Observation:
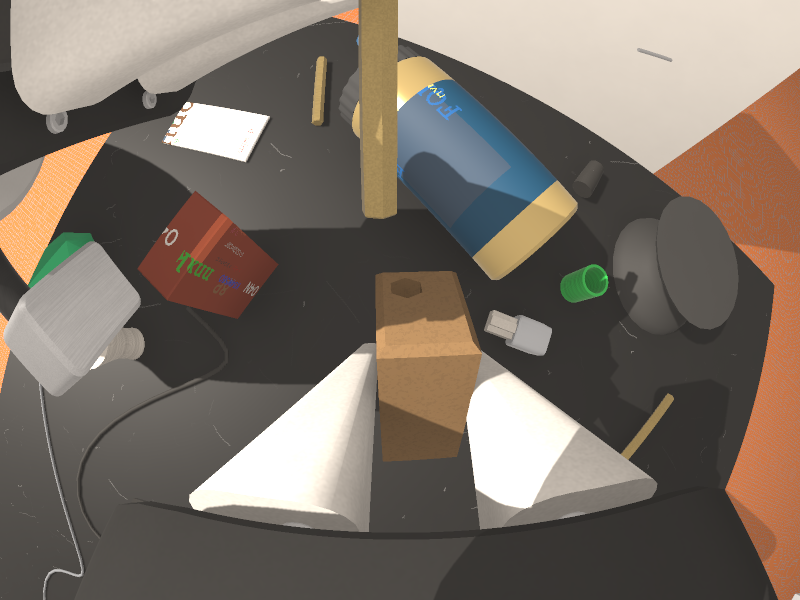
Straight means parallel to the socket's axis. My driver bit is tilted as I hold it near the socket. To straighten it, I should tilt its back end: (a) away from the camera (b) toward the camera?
b
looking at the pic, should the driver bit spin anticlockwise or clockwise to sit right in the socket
clockwise
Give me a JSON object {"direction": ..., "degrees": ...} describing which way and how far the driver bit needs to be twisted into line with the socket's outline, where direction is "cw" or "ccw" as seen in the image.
{"direction": "cw", "degrees": 11}
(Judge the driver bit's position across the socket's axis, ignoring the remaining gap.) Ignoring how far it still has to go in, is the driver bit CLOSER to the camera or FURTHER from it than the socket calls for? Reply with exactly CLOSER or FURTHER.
FURTHER
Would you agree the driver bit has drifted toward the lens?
No
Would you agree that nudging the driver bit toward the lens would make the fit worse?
No
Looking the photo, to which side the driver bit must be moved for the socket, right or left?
Right
